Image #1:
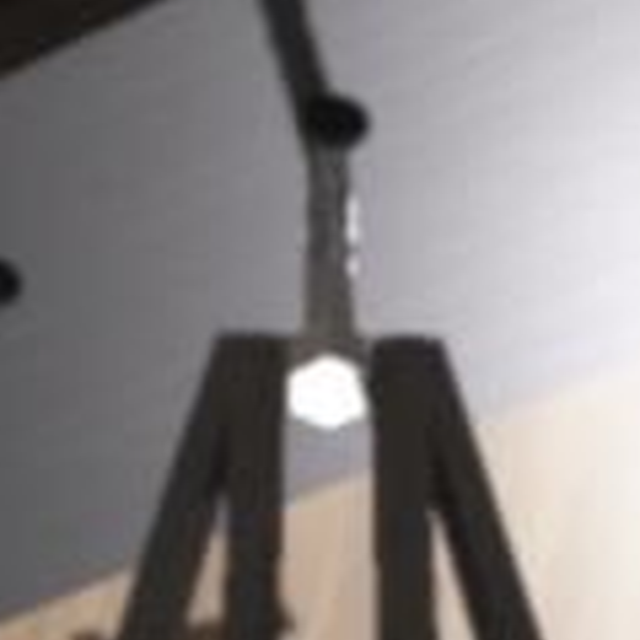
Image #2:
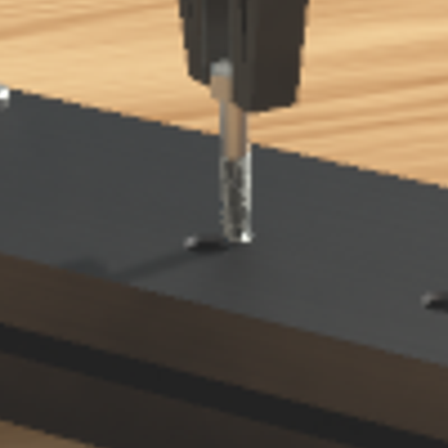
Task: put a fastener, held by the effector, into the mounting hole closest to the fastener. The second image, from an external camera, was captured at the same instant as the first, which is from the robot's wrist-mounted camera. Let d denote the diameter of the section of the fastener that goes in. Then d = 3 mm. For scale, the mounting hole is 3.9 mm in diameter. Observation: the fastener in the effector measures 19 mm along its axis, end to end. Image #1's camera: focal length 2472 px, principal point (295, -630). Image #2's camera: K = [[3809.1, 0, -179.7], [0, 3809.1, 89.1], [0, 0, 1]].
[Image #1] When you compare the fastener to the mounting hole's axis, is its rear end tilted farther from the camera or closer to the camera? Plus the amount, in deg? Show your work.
Tip at (328, 166)
10 mm back along its center line: (328, 281)
If it were straight, that would be at (325, 287)
The difference has a component of 6.3 px closer to the camera
At about 12.6 px/mm, that's 6.3 / 12.6 = 0.5 mm
Its rear end leans asin(0.5 / 10) = 3° that way, so its tip points farther from the camera
Final answer: 3° closer
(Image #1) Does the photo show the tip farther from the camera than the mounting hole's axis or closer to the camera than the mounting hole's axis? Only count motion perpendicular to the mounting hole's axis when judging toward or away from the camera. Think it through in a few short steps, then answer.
Image #1: tip at (328, 166), mounting hole at (332, 123)
Image #2: tip at (237, 237), mounting hole at (208, 244)
Let g be the gap along the axis, d the offset away from image #1's camera, and s the offset to the right in image #1
s ≈ -0.1 mm
In image #1 it looks 2.6 mm out along the axis: 0.67 g + 0.74 d = 2.6
In image #2 it looks 3.0 mm across the axis (right is positive): 0.88 d - 0.48 s = 3.0
Solving: g = 0.2 mm, d = 3.4 mm
Final answer: Farther
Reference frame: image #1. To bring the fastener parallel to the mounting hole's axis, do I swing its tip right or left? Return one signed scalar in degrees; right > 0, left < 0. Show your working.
Tip at (328, 166)
10 mm back along its center line: (328, 281)
If it were straight, that would be at (325, 287)
The difference has a component of 3.0 px right
At about 16.87 px/mm, that's 3.0 / 16.87 = 0.2 mm
Its rear end leans asin(0.2 / 10) = 1° that way, so its tip points left
Final answer: 1
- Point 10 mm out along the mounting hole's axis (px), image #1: (329, 242)
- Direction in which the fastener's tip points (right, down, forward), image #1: [0.01, -0.38, 0.92]
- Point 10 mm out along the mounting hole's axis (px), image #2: (210, 153)
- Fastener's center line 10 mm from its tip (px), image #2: (235, 146)
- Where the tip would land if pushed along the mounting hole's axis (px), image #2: (237, 239)
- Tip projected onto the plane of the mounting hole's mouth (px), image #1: (328, 164)
